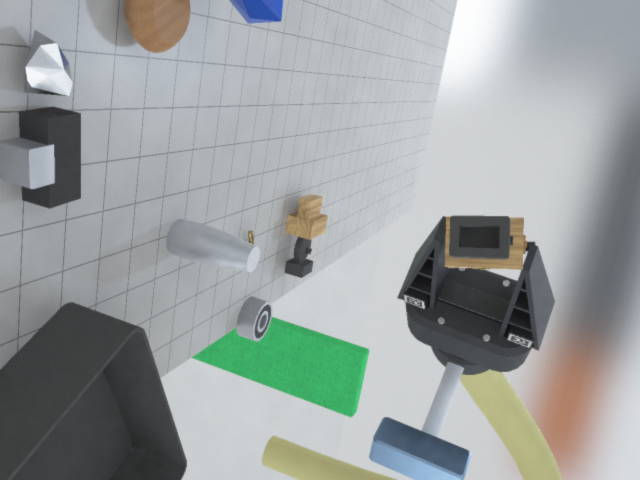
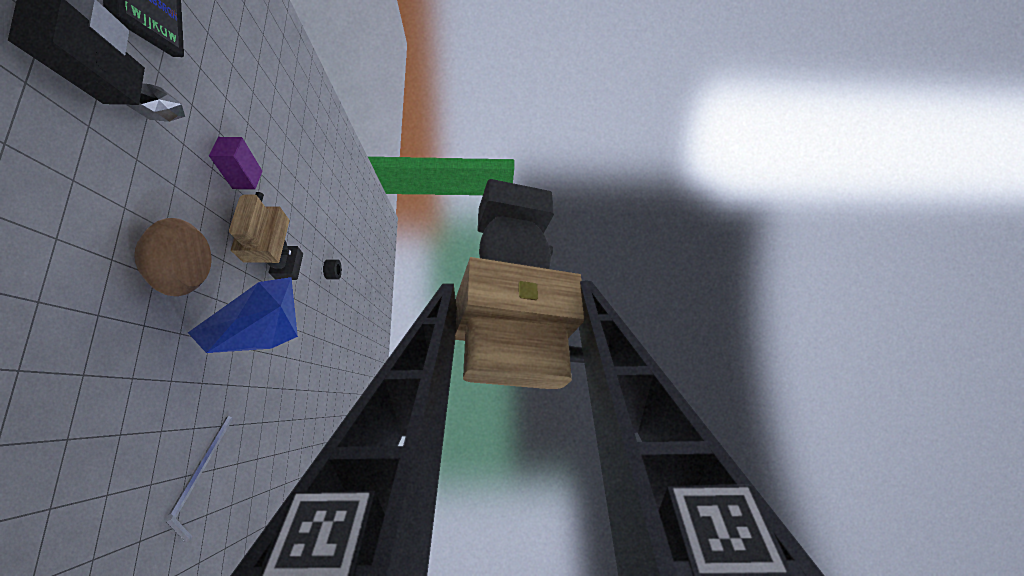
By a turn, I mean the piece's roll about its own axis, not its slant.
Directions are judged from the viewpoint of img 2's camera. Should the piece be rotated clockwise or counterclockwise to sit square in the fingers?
Counterclockwise
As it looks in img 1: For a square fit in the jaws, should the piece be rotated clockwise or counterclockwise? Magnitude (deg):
Clockwise, 17°
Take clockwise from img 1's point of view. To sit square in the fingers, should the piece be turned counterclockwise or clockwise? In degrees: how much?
Clockwise, 17°
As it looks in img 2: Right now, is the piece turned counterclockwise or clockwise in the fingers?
Clockwise
